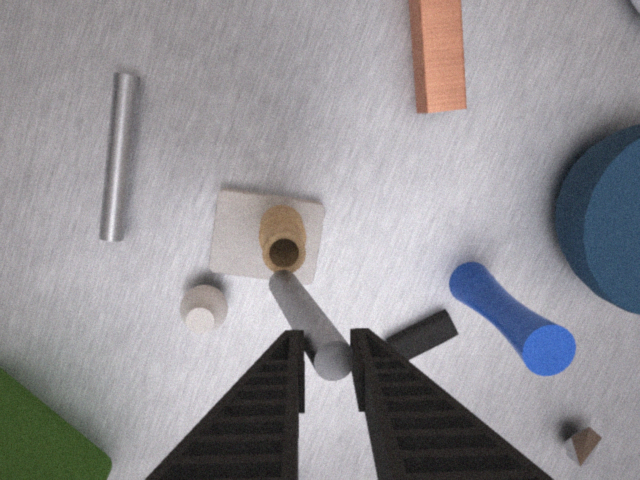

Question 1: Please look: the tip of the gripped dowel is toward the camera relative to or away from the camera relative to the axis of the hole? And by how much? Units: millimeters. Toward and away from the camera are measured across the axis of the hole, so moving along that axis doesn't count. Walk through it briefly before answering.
Tip at (283, 283), hole at (284, 253)
Gap along the axis ≈ 2.5 mm
Pushed straight in, it lands at (282, 281)
Its miss has a component of 27.9 px away from the camera
Scale that way ≈ 2.39 px/mm
Offset = 27.9 / 2.39 = 11.7 mm
Answer: Away, 11.7 mm

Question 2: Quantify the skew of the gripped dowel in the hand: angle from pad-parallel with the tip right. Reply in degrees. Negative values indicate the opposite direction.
-12

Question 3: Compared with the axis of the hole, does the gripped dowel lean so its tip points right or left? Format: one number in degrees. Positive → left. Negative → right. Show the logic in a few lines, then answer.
Tip at (283, 283)
50 mm back along its center line: (310, 325)
If it were straight, that would be at (286, 328)
The difference has a component of 24.8 px right
At about 3.13 px/mm, that's 24.8 / 3.13 = 7.9 mm
Its rear end leans asin(7.9 / 50) = 9° that way, so its tip points left
Answer: 9

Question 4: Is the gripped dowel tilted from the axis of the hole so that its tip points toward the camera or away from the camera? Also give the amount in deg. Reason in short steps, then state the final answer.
Tip at (283, 283)
50 mm back along its center line: (310, 325)
If it were straight, that would be at (286, 328)
The difference has a component of 0.6 px toward the camera
At about 2.95 px/mm, that's 0.6 / 2.95 = 0.2 mm
Its rear end leans asin(0.2 / 50) = 0° that way
Answer: 0°
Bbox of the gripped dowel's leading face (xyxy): [268, 269, 297, 297]
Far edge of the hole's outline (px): (285, 268)
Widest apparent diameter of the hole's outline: 30 px
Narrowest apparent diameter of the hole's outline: 29 px
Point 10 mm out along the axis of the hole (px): (284, 259)
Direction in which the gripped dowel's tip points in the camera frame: [-0.24, -0.19, 0.95]
